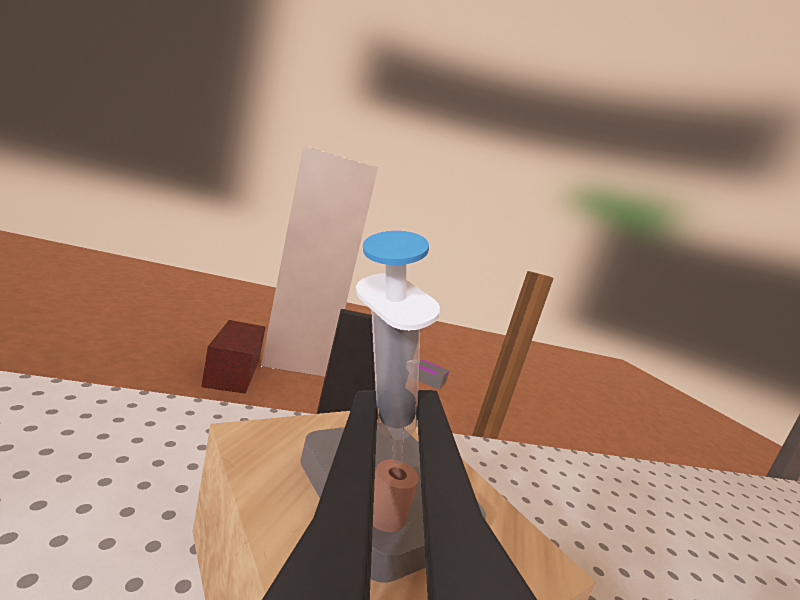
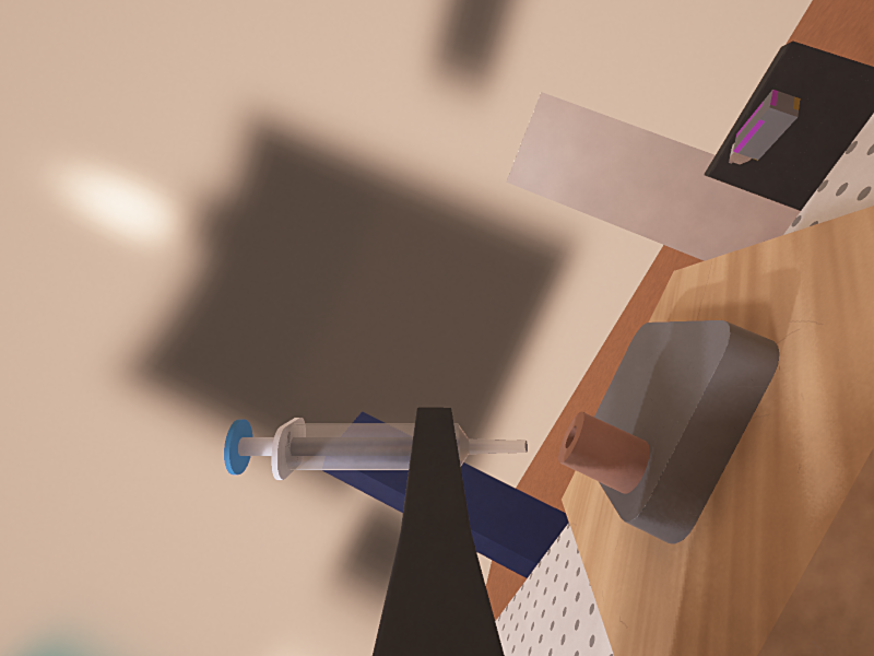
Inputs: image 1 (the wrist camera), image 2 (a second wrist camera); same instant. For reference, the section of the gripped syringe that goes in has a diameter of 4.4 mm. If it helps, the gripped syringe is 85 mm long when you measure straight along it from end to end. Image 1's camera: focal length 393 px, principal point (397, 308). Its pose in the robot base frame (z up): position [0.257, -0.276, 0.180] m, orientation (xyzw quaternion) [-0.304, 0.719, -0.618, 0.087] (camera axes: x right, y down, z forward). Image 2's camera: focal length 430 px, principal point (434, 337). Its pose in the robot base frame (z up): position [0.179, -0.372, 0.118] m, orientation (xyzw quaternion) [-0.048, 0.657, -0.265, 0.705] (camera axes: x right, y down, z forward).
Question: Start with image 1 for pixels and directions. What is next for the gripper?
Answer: Tilt the gripped syringe's tail end 10° right and 24° farther from the camera, pivoting on its leading end. Shift the gripped syringe 1.5 mm right and 9.0 mm farther from the camera. Then guide it straight in.
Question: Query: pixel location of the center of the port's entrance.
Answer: (397, 473)
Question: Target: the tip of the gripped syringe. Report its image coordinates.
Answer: (397, 459)
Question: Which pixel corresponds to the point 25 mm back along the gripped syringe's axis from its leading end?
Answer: (397, 413)
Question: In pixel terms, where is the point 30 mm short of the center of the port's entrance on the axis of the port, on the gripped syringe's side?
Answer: (417, 405)
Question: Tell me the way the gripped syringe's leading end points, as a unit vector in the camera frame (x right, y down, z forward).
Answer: [0.00, 0.82, 0.57]
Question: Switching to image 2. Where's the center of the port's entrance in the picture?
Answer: (570, 436)
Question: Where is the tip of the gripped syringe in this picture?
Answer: (526, 446)
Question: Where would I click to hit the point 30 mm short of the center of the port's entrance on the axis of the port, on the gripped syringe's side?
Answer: (480, 394)
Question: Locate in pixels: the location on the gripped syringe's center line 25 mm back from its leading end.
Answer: (441, 446)
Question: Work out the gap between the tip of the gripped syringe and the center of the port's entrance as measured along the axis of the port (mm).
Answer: 11.5
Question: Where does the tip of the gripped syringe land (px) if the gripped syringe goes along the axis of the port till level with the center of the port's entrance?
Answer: (562, 464)
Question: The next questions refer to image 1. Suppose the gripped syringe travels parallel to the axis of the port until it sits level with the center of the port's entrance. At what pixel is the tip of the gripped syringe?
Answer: (389, 486)
